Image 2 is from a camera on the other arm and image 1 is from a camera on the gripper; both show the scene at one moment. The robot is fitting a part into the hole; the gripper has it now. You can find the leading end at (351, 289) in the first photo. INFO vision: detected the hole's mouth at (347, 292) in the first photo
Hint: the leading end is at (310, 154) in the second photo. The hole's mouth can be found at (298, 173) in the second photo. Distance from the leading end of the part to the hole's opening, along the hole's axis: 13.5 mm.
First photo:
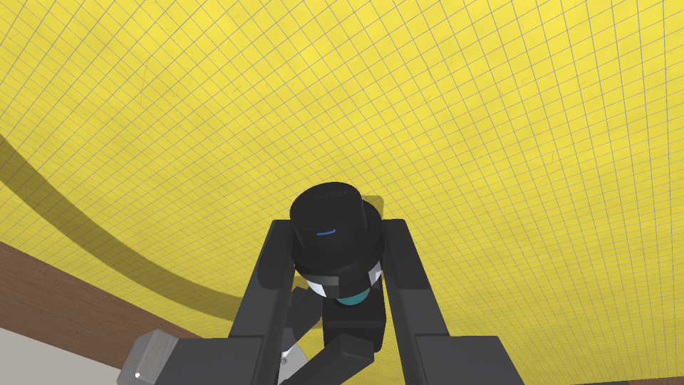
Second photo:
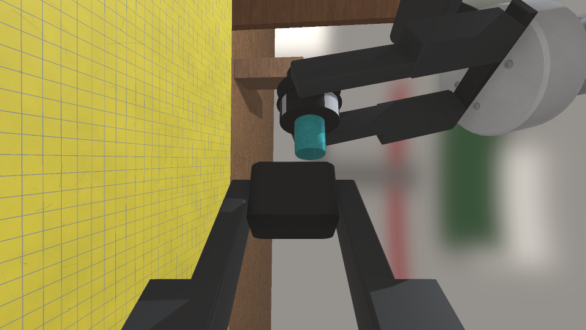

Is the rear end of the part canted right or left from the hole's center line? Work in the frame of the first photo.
Left
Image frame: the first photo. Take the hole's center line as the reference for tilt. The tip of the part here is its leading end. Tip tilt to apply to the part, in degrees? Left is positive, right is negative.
+12°
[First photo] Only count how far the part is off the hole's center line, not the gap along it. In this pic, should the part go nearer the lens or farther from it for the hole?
Farther
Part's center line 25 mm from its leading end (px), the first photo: (341, 255)
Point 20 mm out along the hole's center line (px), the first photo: (348, 268)
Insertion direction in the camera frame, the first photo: [0.00, 0.77, 0.63]
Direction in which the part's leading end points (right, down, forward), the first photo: [0.20, 0.76, 0.62]
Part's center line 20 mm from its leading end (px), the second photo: (309, 123)
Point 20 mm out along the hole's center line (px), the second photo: (298, 143)
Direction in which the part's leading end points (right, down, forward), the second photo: [0.00, 0.93, -0.38]
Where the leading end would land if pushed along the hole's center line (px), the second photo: (311, 174)
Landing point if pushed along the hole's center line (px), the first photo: (351, 304)
